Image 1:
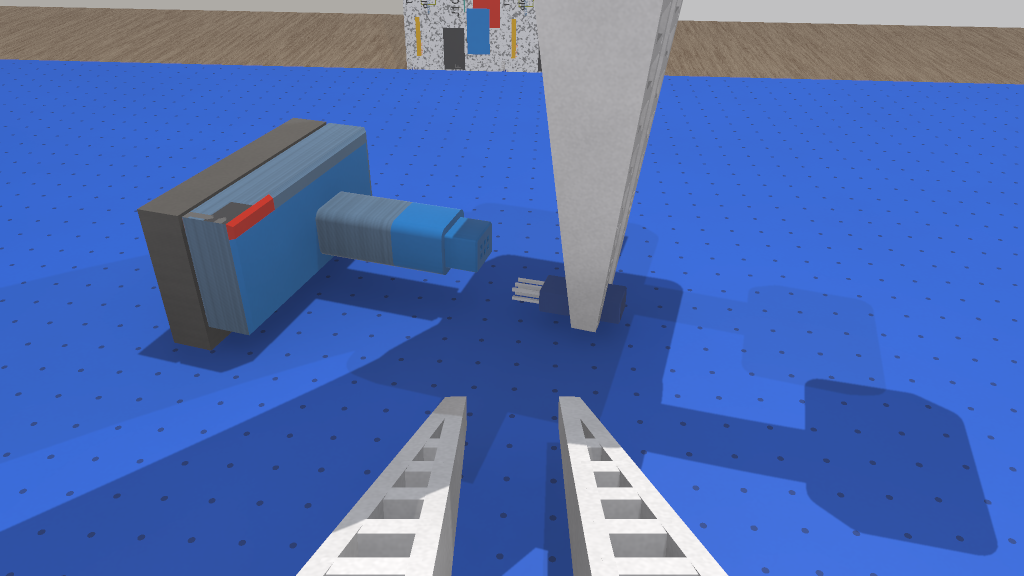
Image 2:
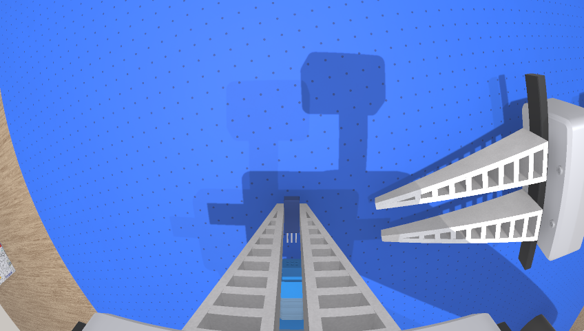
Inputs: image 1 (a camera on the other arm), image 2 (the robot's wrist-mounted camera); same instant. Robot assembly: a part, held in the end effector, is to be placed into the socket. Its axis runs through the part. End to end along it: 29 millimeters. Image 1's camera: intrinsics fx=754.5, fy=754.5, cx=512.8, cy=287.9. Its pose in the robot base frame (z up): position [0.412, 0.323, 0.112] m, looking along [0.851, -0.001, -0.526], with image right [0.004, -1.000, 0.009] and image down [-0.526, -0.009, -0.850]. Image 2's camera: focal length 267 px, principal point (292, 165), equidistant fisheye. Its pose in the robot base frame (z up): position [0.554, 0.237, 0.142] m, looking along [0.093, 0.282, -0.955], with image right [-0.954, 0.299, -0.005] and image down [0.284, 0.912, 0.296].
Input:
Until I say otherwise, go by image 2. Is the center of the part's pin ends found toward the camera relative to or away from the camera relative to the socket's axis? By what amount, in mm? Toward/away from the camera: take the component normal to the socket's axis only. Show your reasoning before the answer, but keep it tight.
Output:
Image 2: leading end at (291, 241), socket at (292, 263)
Image 1: leading end at (515, 288), socket at (484, 246)
Let g be the gap along the axis, d the offset away from image 2's camera, and s the offset to the right in image 2
s ≈ -0.4 mm
In image 2 it looks 13.5 mm out along the axis: 0.79 g + 0.62 d = 13.5
In image 1 it looks 9.5 mm across the axis (down is positive): 0.86 d + 0.5 s = 9.5
Solving: g = 8.2 mm, d = 11.3 mm
So: away, 11.3 mm

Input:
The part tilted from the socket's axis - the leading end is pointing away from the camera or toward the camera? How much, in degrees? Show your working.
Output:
Leading end at (291, 241)
20 mm back along its center line: (291, 212)
If it were straight, that would be at (291, 211)
The difference has a component of 0.4 px toward the camera
At about 0.8 px/mm, that's 0.4 / 0.8 = 0.5 mm
Its back end leans asin(0.5 / 20) = 1° that way, so its leading end points away from the camera
So: away, 1°
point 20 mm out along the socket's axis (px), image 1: (559, 259)
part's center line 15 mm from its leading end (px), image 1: (570, 296)
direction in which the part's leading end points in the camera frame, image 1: [-0.95, -0.15, 0.27]
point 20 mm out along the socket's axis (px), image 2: (292, 234)
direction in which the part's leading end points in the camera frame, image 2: [0.00, 0.95, 0.32]
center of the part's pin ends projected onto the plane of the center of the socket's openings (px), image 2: (291, 252)
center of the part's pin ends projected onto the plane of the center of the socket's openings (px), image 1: (485, 283)

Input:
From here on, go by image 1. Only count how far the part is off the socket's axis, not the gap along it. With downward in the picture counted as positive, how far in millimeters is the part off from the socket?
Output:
+9.4 mm

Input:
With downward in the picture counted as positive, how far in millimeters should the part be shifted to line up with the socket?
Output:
-9.4 mm
